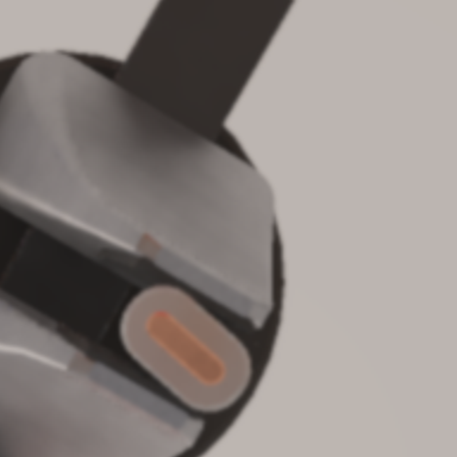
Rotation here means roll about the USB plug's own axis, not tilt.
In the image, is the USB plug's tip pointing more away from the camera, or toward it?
toward
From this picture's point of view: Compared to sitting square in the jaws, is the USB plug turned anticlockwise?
no
